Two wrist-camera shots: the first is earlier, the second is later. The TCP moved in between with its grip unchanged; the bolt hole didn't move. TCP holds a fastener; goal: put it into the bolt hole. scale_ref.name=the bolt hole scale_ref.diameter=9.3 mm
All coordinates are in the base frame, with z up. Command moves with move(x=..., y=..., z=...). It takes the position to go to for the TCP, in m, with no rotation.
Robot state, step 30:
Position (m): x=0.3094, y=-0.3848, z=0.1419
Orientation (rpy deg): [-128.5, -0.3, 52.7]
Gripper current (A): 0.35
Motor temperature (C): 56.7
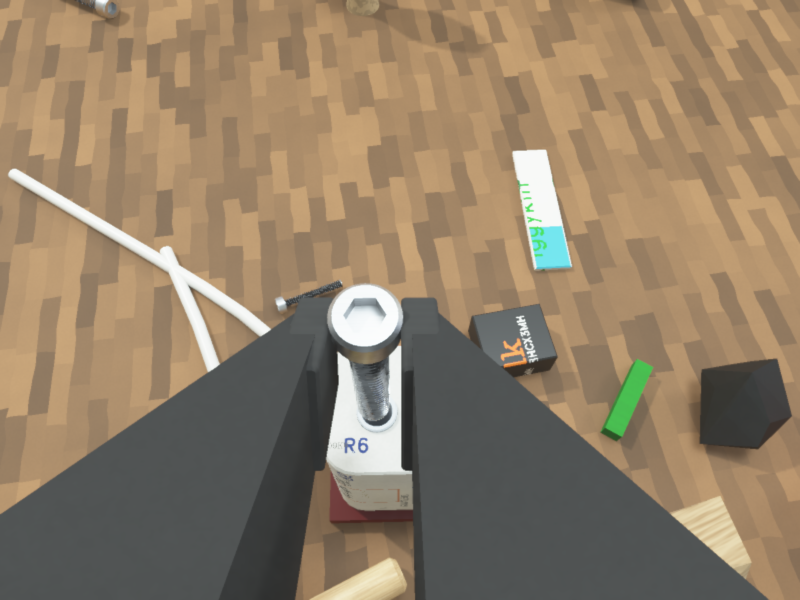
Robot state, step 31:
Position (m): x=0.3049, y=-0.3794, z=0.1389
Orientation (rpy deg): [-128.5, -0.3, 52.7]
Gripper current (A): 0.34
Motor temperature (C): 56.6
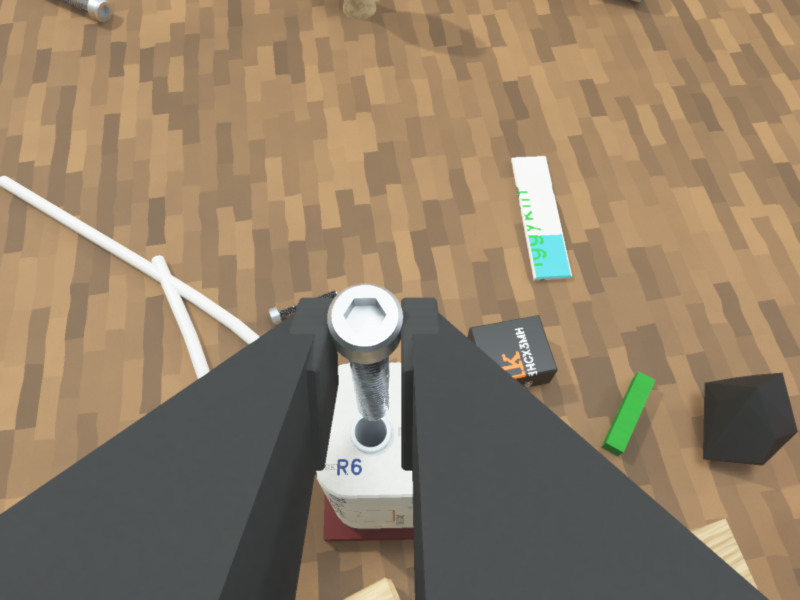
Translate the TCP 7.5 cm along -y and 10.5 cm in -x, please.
move(x=0.1999, y=-0.4544, z=0.1389)

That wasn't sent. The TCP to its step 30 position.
move(x=0.3094, y=-0.3848, z=0.1419)
